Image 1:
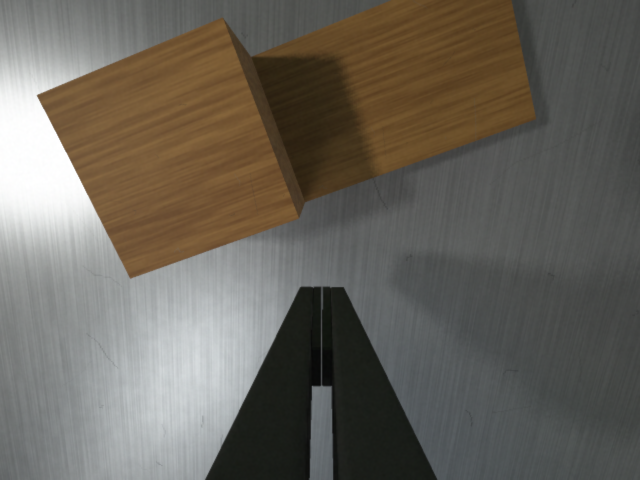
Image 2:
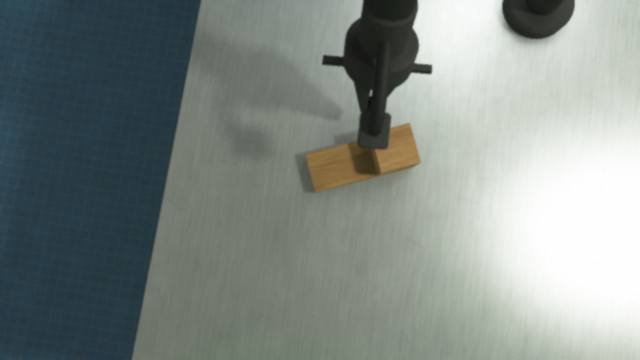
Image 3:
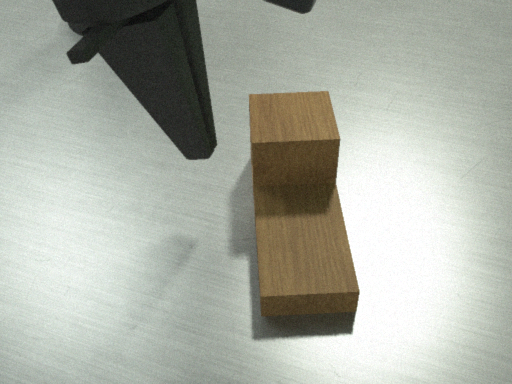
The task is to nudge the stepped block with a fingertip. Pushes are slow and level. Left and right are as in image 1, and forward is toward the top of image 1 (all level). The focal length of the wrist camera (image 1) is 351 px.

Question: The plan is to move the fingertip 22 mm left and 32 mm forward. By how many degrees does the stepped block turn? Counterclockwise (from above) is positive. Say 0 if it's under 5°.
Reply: -12

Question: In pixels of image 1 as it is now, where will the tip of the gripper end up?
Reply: (246, 198)

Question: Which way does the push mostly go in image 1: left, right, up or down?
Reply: up

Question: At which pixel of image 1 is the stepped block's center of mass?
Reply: (275, 133)

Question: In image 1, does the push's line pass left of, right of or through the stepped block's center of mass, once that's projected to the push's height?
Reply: Left of it

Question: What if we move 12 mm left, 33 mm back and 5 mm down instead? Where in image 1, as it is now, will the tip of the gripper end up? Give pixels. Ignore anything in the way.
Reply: (286, 386)
